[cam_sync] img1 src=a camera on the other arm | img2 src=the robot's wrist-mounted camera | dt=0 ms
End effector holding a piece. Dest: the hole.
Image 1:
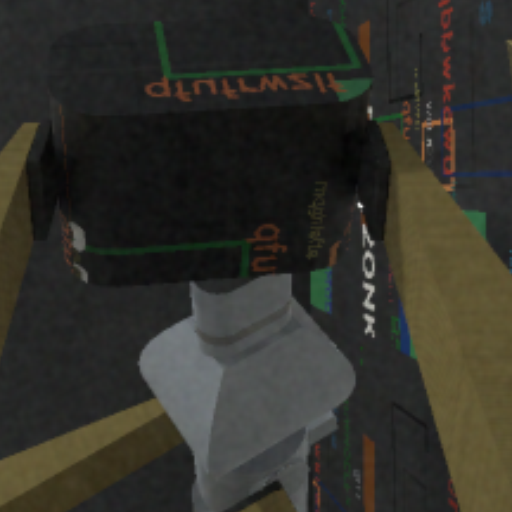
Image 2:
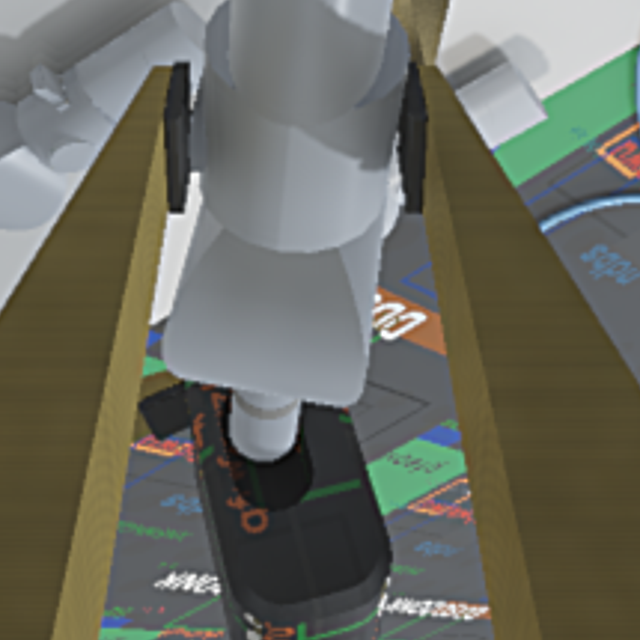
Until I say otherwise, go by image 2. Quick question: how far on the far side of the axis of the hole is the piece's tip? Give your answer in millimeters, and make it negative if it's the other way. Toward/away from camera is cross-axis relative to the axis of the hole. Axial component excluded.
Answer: 3
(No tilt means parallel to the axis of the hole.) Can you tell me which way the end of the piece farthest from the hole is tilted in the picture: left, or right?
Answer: Right
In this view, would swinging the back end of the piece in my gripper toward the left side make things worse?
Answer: No
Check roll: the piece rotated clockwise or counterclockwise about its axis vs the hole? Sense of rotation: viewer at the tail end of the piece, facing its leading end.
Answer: Clockwise
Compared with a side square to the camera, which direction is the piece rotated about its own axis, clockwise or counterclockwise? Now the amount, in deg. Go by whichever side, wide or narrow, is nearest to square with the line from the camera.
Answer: 4° clockwise
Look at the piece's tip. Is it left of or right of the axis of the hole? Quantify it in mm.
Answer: 0 mm
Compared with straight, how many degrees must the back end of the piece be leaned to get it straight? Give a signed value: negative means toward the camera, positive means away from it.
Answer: -6°
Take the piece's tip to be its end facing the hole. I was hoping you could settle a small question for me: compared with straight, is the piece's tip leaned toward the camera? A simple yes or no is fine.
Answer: Yes
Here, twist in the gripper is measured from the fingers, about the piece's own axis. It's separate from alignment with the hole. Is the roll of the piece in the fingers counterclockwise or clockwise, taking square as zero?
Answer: Clockwise
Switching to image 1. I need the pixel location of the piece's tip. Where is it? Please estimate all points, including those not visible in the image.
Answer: (240,261)
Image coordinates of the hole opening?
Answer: (225,243)
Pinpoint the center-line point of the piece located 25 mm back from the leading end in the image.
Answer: (244,348)
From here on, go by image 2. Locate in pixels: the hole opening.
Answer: (265,444)
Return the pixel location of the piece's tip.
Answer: (267,408)
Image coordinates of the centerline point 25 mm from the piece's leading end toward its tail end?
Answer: (278,304)
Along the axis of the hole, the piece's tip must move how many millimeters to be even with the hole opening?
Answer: 5 mm
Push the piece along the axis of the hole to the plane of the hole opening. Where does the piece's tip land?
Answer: (267,424)
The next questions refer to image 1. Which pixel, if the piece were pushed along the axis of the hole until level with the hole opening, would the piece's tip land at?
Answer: (242,238)
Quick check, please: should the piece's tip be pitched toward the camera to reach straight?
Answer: No
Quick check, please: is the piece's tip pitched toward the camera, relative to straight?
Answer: Yes
